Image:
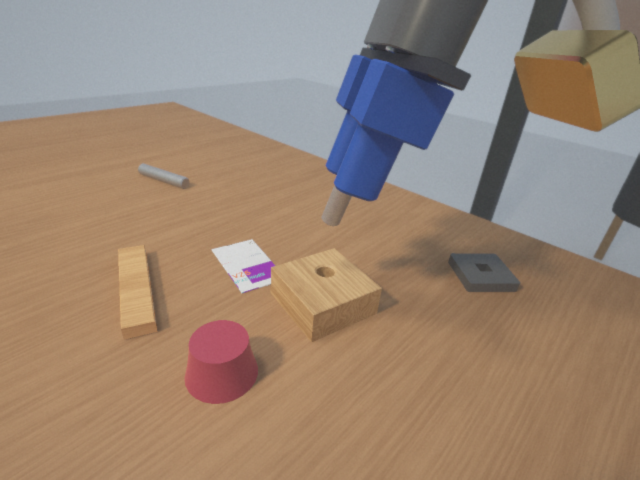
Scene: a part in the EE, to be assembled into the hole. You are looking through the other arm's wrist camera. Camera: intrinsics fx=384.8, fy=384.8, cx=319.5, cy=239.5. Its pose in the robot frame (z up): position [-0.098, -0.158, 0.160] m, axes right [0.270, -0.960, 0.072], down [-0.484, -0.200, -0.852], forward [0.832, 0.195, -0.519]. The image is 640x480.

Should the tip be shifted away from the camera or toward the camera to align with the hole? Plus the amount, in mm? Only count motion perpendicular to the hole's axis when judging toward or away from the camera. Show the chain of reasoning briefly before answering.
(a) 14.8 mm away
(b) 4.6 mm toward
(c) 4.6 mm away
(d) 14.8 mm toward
Tip at (330, 220), hole at (325, 270)
Gap along the axis ≈ 32.7 mm
Pushed straight in, it lands at (325, 266)
Its miss has a component of 4.3 px away from the camera
Scale that way ≈ 0.93 px/mm
Offset = 4.3 / 0.93 = 4.6 mm
Answer: b
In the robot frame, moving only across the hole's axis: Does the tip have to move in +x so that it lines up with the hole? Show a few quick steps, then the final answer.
Move right ≈ 0.2 mm, along [0.20, -0.98, 0.00]
Move away from the camera ≈ -4.7 mm, along [0.98, 0.20, 0.00]
x: 0.2 × 0.2 + -4.7 × 0.98 = -4.6 mm
Answer: no
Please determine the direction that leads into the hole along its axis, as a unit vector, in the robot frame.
[0.00, 0.00, -1.00]
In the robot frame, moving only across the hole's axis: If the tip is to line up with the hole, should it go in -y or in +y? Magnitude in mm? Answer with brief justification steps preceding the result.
Move right ≈ 0.2 mm, along [0.20, -0.98, 0.00]
Move away from the camera ≈ -4.7 mm, along [0.98, 0.20, 0.00]
y: 0.2 × -0.98 + -4.7 × 0.2 = -1.1 mm
Answer: 1.1 mm -y
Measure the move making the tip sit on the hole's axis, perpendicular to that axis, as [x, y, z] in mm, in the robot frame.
[-4.5, -1.1, 0.0]
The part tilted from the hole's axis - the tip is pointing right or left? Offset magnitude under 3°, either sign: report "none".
left
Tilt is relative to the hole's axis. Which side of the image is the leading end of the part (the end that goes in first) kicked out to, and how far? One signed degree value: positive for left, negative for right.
14°
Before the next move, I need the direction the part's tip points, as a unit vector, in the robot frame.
[0.09, 0.27, -0.96]
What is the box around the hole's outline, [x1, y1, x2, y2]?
[316, 265, 334, 276]
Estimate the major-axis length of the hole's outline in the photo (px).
19
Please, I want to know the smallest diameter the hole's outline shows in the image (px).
11
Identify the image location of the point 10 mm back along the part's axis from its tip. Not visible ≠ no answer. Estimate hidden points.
(336, 207)
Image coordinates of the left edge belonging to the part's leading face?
(322, 218)
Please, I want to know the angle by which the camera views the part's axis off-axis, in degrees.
54
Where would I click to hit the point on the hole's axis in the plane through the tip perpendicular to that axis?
(330, 224)
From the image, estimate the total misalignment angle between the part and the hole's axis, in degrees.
17
